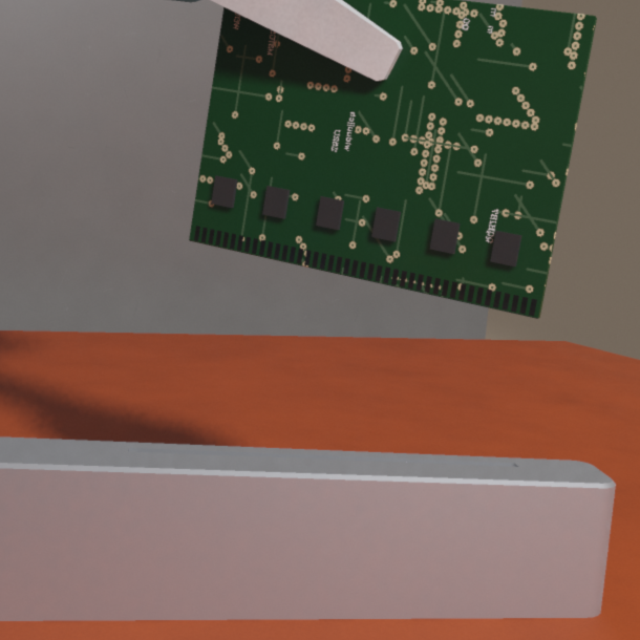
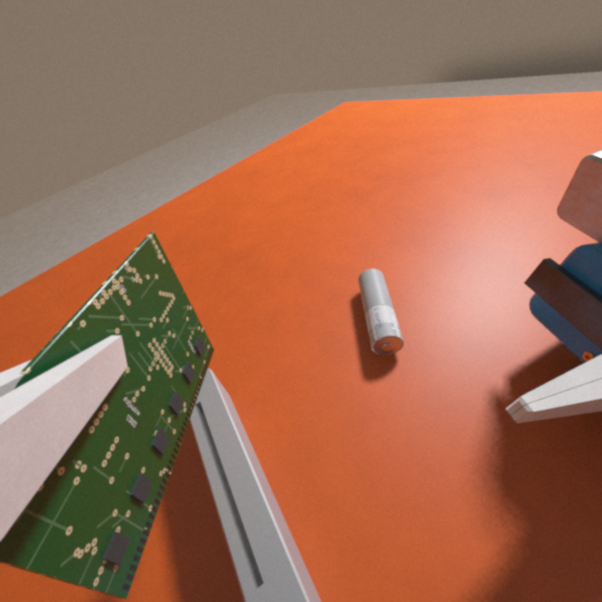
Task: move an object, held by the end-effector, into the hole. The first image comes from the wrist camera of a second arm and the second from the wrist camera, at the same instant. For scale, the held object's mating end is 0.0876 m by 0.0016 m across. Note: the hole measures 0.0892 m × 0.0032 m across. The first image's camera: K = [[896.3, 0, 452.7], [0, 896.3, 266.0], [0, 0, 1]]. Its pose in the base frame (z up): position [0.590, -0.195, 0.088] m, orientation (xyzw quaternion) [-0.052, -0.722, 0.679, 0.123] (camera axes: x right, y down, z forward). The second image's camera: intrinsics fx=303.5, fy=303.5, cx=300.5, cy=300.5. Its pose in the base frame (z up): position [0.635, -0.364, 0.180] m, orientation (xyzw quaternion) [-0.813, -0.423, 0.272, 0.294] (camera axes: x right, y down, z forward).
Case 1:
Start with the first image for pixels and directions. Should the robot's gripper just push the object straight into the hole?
No. Tilt the object's rear end 4° left and 3° away from the camera, pivoting on its leading end. Turn it 32° counterclockwise, as seen from its rear end. Then push it straight in.
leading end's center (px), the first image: x=353, y=277
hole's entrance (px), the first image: x=333, y=457
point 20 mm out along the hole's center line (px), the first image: x=341, y=371
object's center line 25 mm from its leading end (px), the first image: x=372, y=168
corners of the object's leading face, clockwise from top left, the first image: x=196, y=242, x=200, y=242, x=530, y=316, x=528, y=316
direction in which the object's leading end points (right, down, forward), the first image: [-0.18, 0.98, 0.10]
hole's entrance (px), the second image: x=222, y=474
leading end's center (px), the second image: x=181, y=438
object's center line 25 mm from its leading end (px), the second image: x=150, y=401
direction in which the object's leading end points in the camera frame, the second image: [0.16, 0.77, 0.62]
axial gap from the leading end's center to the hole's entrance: 41.8 mm
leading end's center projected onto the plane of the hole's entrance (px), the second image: x=222, y=473
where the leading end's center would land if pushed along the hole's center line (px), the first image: x=335, y=458
